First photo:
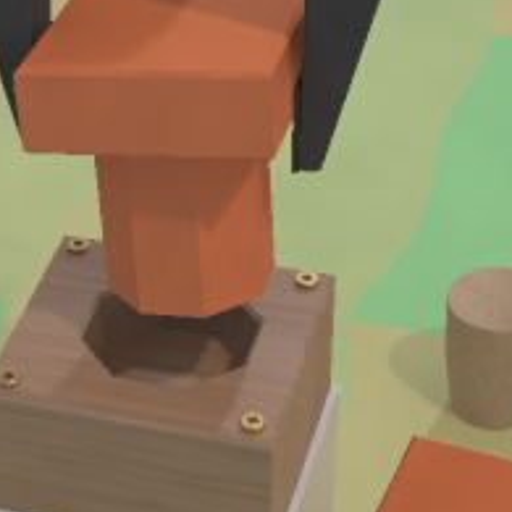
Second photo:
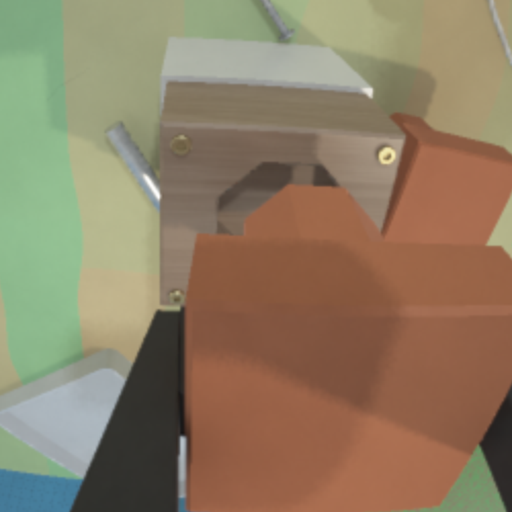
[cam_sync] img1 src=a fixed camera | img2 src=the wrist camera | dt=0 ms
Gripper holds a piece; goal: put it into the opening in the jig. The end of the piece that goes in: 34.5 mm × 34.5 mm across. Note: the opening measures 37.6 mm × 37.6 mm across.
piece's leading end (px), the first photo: (191, 275)
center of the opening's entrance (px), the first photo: (170, 328)
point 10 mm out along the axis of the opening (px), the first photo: (169, 293)
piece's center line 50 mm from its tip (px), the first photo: (174, 72)
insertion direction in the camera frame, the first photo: [0.13, 0.79, 0.60]
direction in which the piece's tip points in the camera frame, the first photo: [0.17, 0.86, 0.48]
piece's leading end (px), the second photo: (308, 247)
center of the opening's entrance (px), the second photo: (283, 225)
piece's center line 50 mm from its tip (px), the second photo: (339, 386)
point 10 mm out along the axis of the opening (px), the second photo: (288, 245)
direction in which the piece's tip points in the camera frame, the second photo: [0.06, -0.42, 0.91]
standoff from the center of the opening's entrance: 14.0 mm
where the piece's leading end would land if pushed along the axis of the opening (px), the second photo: (299, 218)
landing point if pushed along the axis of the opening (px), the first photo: (191, 324)
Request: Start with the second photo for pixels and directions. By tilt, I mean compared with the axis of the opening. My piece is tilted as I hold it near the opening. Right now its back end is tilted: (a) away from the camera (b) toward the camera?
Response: b
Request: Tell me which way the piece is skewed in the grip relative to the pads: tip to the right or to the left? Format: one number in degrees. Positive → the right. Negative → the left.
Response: +5
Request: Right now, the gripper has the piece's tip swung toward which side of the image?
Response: Right
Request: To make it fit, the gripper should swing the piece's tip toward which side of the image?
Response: Left
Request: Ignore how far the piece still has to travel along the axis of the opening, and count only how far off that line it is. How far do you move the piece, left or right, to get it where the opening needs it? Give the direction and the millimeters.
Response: 4.9 mm left
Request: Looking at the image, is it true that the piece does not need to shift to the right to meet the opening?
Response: Yes
